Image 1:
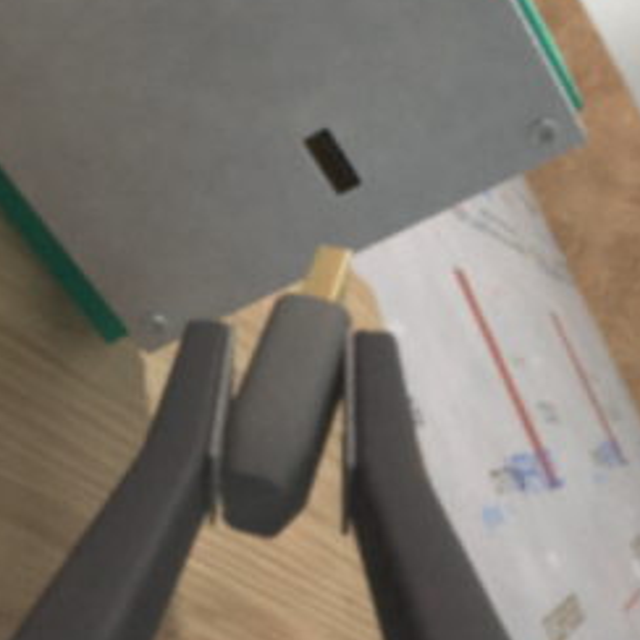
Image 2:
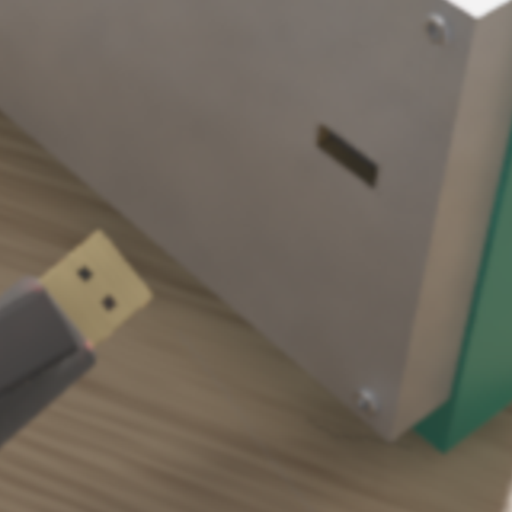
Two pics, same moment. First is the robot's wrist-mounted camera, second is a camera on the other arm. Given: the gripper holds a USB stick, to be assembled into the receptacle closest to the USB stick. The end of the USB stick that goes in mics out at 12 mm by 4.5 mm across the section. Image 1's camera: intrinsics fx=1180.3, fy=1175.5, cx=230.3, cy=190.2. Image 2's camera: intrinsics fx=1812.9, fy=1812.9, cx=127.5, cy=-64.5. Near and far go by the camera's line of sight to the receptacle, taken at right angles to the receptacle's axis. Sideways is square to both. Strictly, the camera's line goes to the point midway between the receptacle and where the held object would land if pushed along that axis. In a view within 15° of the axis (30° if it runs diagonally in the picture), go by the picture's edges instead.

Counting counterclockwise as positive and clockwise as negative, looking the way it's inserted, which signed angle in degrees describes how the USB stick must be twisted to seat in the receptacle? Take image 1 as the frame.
33°
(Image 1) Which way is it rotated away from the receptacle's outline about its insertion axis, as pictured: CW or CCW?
CW
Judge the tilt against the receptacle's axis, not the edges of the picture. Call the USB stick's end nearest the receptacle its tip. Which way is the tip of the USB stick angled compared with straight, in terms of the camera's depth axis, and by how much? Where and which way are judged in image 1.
Toward the camera, 8°
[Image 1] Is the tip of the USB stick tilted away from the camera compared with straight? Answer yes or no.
no
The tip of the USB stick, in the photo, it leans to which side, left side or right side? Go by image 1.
right
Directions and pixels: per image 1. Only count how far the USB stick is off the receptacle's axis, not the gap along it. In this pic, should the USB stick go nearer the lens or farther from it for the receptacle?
Farther
